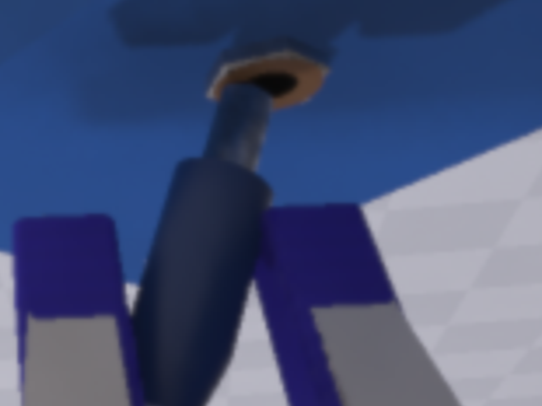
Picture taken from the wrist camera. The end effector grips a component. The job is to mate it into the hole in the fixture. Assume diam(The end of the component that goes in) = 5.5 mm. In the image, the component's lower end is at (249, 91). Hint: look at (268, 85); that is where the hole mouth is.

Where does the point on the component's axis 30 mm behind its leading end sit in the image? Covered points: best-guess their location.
(172, 363)

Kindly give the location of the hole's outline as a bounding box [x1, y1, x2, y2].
[238, 71, 298, 99]

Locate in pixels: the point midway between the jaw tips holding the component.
(184, 245)

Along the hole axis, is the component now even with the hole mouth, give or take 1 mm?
Yes

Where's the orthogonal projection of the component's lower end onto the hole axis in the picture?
(269, 93)

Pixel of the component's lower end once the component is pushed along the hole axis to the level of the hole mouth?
(247, 84)

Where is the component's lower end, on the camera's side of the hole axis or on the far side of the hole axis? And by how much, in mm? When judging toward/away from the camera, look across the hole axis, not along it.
Camera's side, 1.1 mm

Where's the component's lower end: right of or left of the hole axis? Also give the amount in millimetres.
Left, 2.1 mm

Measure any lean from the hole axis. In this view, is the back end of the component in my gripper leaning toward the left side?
Yes

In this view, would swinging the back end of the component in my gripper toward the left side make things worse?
Yes
